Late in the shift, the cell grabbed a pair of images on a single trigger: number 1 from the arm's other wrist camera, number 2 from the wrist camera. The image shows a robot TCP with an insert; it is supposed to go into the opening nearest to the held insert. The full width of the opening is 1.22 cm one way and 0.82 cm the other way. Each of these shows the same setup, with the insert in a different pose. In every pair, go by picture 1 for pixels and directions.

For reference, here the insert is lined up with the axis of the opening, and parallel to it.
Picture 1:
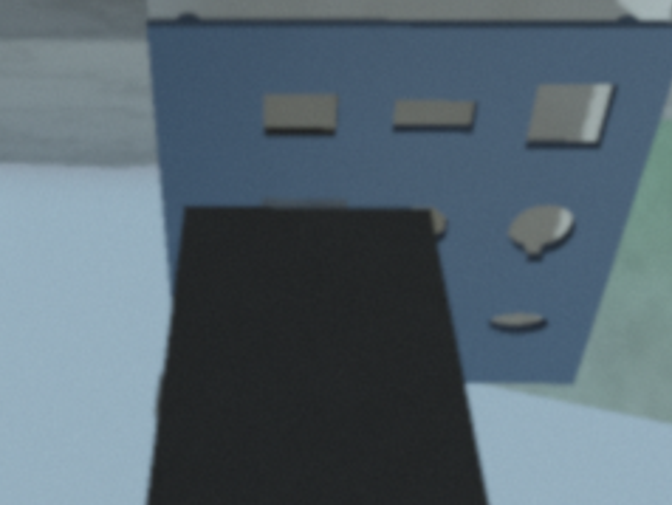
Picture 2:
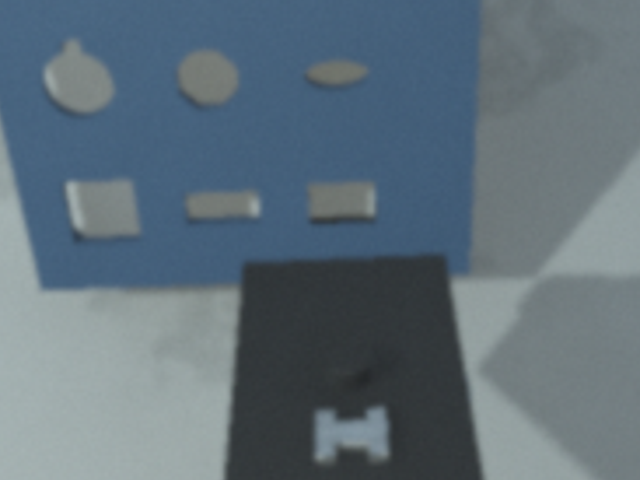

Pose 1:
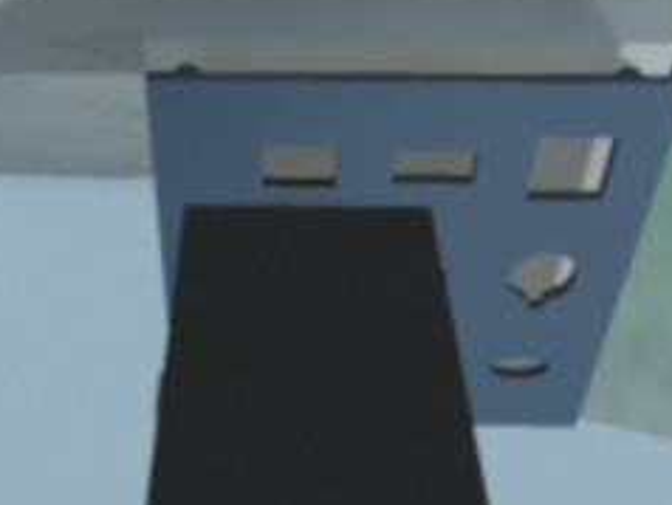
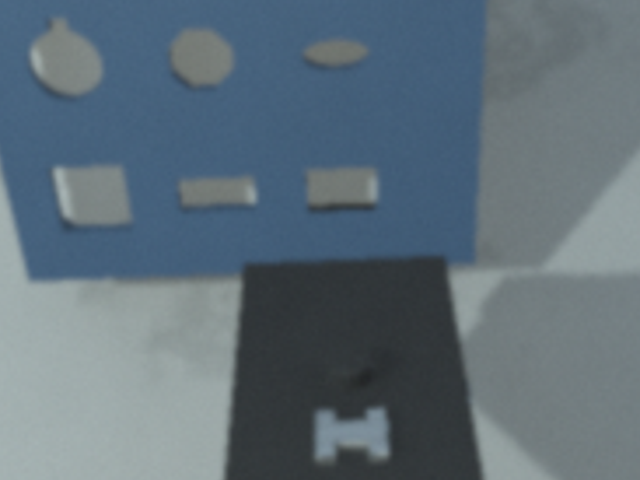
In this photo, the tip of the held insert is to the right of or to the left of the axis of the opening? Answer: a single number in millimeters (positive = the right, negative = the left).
0.3
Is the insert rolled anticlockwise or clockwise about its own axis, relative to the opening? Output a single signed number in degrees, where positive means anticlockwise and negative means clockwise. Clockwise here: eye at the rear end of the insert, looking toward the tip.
0
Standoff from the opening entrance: 20.4 mm
